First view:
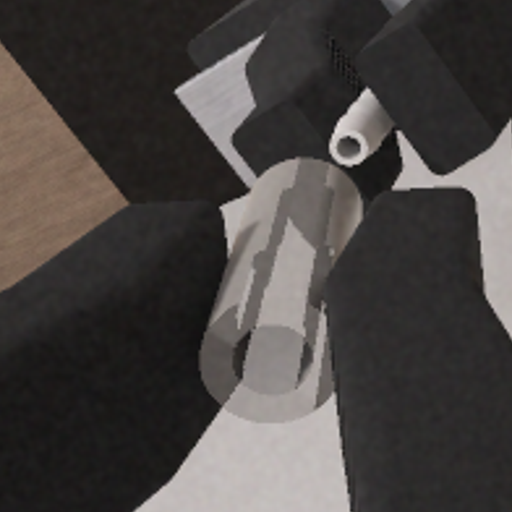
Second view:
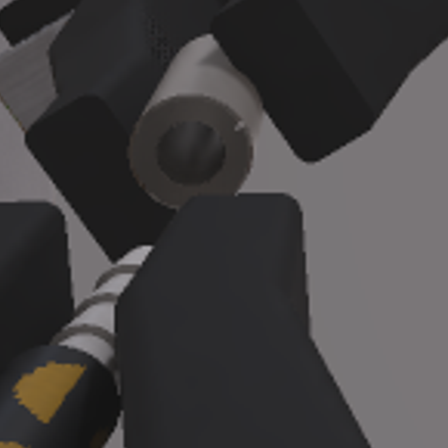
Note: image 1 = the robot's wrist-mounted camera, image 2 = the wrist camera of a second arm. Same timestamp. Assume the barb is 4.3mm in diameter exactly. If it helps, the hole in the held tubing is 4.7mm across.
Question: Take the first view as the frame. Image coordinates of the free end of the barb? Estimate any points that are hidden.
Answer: [348, 147]
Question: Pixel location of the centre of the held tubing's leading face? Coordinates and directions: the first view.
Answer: [305, 209]
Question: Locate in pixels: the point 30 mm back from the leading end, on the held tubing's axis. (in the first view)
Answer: [278, 335]
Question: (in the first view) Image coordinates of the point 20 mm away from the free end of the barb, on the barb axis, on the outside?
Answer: [301, 209]
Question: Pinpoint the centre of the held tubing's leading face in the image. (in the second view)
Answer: [191, 153]
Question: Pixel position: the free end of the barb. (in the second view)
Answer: [149, 272]
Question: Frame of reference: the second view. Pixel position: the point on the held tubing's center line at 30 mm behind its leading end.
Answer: [216, 91]
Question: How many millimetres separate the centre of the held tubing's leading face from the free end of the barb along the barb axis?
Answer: 26.6 mm
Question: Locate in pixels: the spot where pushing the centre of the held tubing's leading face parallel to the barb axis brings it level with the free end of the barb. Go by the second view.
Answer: [106, 263]
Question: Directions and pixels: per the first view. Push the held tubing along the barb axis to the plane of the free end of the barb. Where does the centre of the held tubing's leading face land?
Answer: [367, 127]
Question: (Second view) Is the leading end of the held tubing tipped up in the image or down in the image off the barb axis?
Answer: Up
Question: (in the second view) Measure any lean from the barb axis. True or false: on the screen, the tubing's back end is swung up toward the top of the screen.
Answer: False
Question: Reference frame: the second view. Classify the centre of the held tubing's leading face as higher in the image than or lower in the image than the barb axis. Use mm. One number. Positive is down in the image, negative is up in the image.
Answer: -0.7
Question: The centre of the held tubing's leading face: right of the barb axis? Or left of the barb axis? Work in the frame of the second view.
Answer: Left
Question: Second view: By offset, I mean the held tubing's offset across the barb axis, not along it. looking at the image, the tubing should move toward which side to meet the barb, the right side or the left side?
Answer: the right side
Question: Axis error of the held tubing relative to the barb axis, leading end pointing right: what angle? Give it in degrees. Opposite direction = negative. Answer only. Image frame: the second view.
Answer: +7
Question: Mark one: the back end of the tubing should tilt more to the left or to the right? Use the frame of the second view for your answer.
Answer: right
